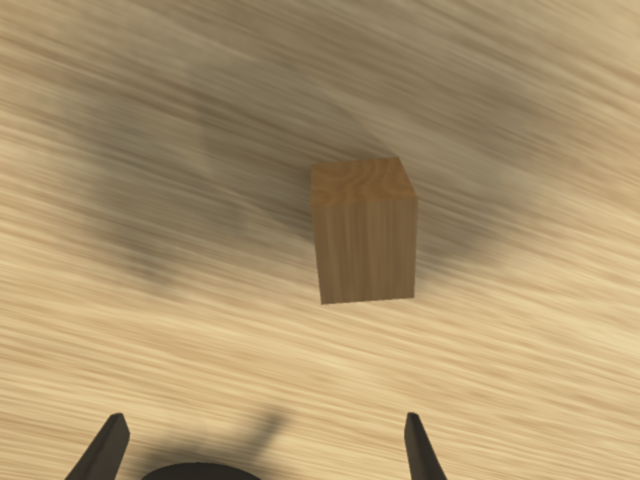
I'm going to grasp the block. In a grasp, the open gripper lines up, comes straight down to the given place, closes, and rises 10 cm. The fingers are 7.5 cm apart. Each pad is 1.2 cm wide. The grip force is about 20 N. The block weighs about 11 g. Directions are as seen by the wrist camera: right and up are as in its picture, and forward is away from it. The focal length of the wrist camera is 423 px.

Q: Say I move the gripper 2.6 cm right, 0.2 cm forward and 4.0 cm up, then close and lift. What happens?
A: It's held firmly, and lifts cleanly.
